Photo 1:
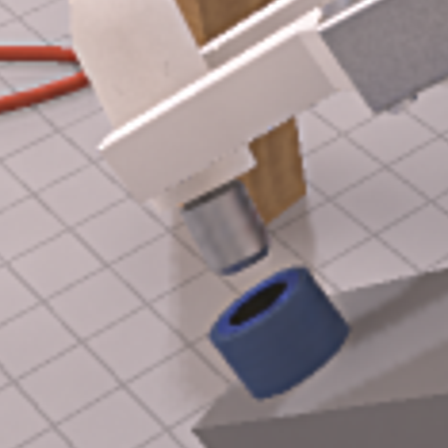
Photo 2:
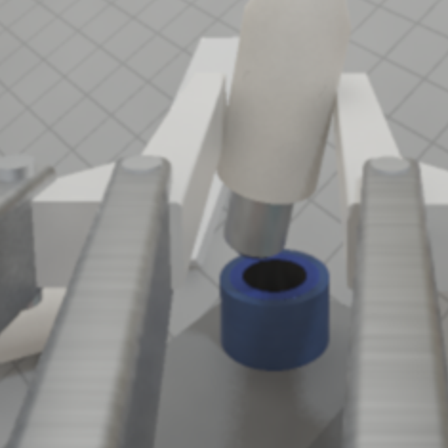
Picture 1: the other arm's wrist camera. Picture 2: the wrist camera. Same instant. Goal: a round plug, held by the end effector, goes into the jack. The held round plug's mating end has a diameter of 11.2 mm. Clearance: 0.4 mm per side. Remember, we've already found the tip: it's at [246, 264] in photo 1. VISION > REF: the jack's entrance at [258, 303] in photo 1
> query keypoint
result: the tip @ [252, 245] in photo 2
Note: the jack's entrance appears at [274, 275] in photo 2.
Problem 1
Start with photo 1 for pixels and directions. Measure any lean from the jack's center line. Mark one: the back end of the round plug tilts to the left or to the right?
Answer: right
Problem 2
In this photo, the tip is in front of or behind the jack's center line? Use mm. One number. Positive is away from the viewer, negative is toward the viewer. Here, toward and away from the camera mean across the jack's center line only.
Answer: -5.0
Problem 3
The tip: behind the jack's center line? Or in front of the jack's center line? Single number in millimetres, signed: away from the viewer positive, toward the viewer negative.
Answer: -5.0
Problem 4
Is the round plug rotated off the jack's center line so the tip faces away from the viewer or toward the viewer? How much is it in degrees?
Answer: 8° toward
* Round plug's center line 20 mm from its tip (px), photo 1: [189, 154]
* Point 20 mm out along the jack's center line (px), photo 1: [187, 208]
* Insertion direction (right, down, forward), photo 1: [0.54, 0.78, 0.32]
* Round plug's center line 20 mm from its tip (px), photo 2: [273, 144]
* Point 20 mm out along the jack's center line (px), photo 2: [274, 171]
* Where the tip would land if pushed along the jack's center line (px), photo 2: [253, 287]
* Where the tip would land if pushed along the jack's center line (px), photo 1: [273, 302]
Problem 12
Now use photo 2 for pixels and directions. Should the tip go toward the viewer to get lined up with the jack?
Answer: No
